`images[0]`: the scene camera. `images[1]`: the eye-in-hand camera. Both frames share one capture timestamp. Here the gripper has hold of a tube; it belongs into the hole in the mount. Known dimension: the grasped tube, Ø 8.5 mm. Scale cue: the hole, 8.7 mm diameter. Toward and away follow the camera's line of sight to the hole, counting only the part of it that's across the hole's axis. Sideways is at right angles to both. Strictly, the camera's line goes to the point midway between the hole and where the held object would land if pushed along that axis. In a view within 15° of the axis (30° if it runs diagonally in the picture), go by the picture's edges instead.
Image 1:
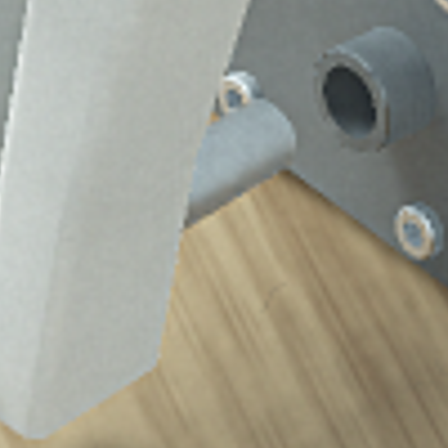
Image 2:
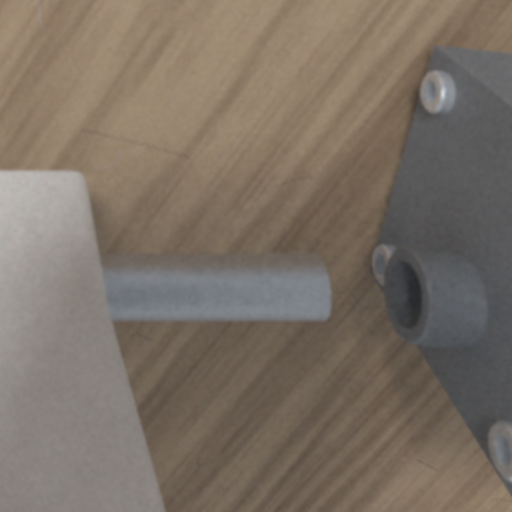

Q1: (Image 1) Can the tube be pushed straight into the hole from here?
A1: Not yet. Swing the tube's back end 5° up in the image and 5° away from the camera, pivoting on its tip. Shift the tube 0.6 mm down in the image. Then guide it straight in.
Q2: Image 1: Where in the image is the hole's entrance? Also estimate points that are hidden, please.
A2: (349, 101)
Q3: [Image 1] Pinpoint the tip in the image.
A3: (267, 134)
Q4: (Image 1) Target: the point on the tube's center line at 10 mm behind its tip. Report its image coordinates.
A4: (207, 170)
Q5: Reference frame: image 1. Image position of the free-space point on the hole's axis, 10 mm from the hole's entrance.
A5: (284, 132)
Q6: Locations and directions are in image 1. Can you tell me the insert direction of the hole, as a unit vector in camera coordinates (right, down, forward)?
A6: [0.70, -0.23, 0.68]
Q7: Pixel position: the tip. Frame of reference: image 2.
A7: (319, 286)
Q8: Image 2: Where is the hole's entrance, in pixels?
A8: (405, 294)
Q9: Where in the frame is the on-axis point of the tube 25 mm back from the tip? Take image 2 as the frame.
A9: (137, 286)
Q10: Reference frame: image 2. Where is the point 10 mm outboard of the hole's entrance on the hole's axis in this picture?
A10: (334, 287)
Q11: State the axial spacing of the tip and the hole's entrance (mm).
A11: 12.4 mm
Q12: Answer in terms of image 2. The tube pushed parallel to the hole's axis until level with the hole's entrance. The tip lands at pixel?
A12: (407, 295)
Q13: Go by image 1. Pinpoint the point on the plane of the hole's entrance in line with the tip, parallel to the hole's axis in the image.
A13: (348, 96)
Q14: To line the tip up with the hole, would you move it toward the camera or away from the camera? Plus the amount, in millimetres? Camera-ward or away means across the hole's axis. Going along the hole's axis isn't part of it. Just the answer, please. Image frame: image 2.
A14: away, 0.6 mm
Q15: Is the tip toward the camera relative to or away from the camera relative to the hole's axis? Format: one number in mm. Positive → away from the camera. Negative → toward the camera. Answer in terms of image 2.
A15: -0.6
